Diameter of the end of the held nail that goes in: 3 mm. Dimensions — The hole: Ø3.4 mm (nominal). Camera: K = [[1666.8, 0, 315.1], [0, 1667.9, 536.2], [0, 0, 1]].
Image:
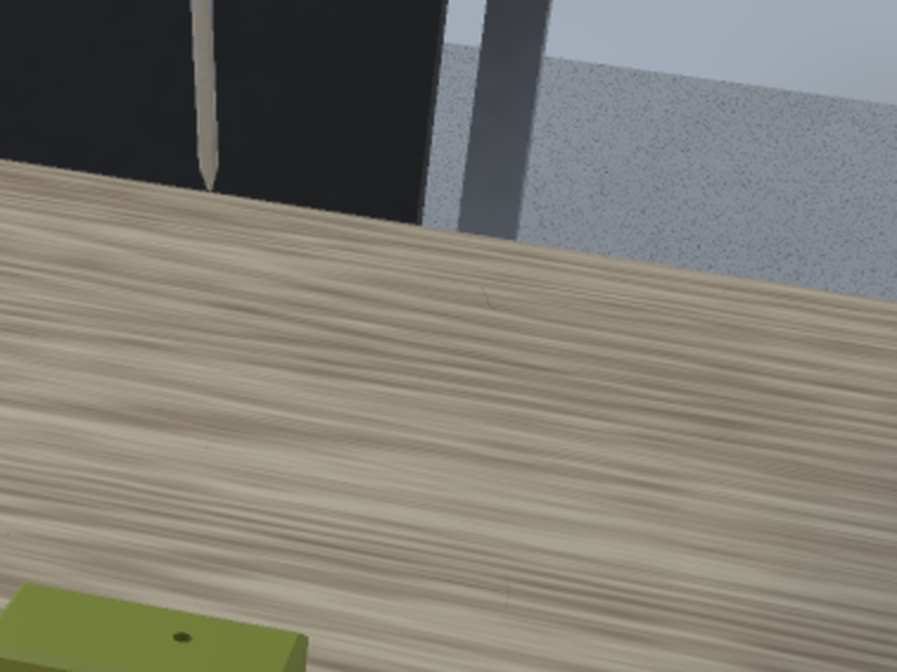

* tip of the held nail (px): (209, 190)
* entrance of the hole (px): (183, 637)
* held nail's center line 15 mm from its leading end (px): (206, 104)
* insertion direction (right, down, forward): [-0.08, 0.87, 0.49]
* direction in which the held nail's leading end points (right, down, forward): [-0.01, 0.72, 0.70]
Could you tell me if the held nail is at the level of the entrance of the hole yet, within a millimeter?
no
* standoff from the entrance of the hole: 82.9 mm
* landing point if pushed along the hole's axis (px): (186, 634)
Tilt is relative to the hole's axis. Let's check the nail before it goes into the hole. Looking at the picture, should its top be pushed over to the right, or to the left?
Right
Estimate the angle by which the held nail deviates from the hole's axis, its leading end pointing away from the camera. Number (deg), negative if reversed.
14.9
